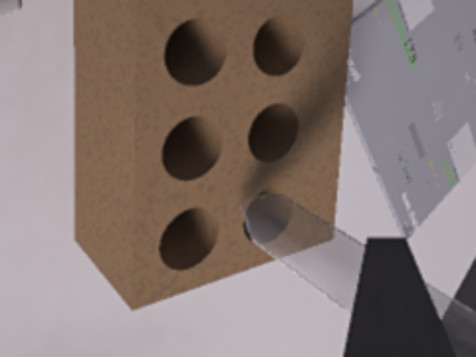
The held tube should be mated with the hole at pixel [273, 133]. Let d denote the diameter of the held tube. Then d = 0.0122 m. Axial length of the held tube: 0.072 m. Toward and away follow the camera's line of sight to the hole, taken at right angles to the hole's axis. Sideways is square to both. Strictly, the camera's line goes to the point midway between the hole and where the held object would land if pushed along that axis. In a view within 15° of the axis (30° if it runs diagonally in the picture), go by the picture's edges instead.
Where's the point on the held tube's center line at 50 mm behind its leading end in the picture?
[395, 304]
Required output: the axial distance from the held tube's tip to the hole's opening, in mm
2 mm
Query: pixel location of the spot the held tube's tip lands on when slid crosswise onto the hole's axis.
[278, 135]
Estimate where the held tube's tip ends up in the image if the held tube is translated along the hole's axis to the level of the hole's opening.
[240, 198]
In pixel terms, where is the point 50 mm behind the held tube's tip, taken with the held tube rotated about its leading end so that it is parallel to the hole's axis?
[395, 306]
